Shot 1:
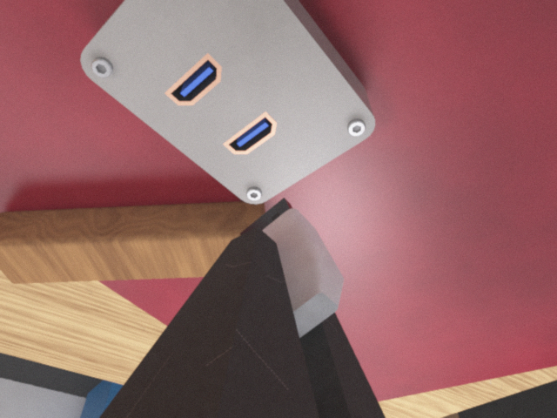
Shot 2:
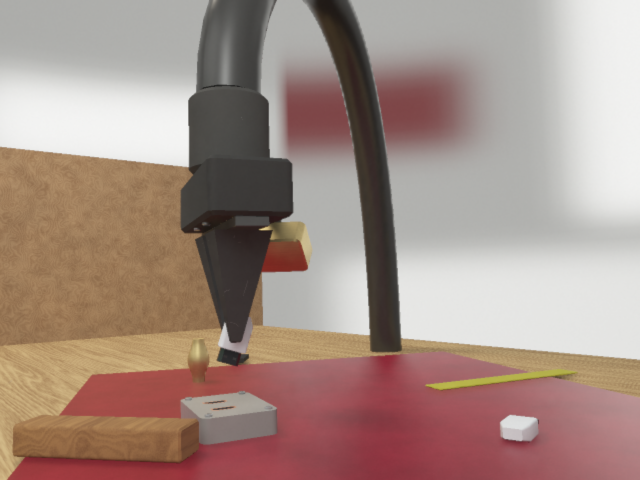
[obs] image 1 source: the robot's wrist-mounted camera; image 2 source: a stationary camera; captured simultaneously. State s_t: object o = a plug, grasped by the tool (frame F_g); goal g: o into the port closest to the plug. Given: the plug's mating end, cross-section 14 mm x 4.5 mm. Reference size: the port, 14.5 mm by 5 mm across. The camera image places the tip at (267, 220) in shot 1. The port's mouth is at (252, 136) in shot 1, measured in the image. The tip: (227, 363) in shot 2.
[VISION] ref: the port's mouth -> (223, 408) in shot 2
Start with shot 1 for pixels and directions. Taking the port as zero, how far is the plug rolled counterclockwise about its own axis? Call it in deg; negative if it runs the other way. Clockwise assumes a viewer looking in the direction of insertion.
-4
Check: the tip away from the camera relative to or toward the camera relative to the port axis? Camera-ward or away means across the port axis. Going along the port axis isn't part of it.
away
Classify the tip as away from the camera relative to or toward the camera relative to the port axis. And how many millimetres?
away, 4.1 mm
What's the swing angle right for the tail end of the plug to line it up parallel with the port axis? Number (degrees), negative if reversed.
-13
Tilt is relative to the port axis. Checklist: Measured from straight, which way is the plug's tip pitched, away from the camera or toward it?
The tip is pitched 14° away from the camera.
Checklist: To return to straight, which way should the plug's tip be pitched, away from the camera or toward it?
The tip should be pitched 14° toward the camera.
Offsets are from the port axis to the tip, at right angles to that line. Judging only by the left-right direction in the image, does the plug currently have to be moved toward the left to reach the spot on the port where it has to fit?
Yes
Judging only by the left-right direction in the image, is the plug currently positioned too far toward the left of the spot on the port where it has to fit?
No
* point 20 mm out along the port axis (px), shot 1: (248, 182)
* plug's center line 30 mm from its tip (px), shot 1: (302, 308)
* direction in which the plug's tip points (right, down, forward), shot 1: [-0.24, -0.51, 0.82]
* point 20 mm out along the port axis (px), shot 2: (223, 377)
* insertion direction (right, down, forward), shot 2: [0.03, 1.00, -0.07]
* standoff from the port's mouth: 29.1 mm
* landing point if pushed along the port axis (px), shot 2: (227, 410)
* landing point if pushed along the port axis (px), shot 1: (269, 149)
